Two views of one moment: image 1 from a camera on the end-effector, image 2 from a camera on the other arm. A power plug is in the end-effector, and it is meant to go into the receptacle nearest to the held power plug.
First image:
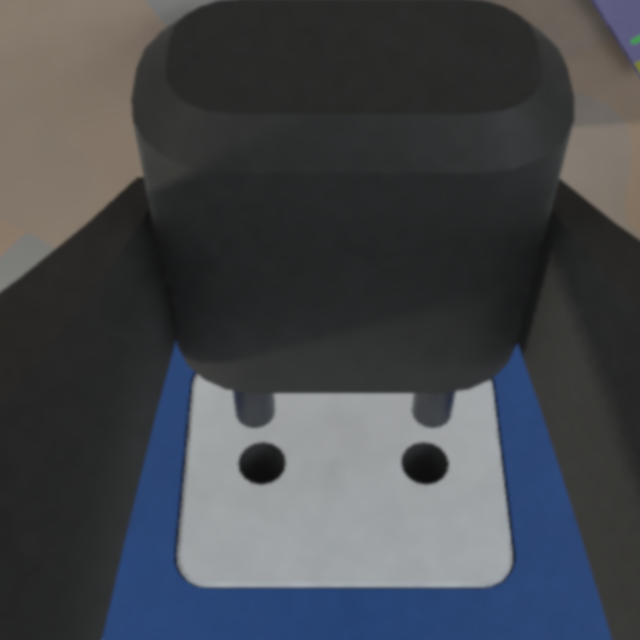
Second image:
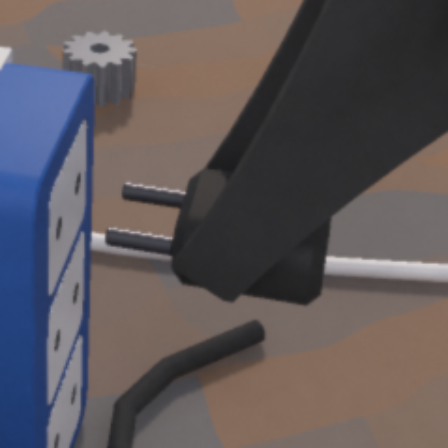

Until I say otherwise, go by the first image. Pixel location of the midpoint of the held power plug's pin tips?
[343, 413]

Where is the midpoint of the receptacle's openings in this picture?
[343, 463]

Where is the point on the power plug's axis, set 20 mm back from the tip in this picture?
[346, 302]

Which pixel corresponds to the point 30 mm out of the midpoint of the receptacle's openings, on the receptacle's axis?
[348, 310]

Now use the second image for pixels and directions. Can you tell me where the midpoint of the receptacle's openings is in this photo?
[68, 205]

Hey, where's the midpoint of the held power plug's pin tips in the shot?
[115, 212]

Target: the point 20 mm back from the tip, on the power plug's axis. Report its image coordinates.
[199, 226]

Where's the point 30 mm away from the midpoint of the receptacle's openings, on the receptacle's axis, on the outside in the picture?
[193, 225]

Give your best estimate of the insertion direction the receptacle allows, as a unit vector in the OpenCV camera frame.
[-0.96, -0.12, 0.26]

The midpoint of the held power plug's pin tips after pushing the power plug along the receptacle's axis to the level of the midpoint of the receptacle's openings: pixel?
[68, 205]

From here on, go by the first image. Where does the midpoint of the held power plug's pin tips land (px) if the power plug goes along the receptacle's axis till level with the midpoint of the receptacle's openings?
[342, 462]

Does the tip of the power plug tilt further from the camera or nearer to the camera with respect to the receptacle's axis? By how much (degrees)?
0°

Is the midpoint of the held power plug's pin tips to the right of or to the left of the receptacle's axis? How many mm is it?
0 mm
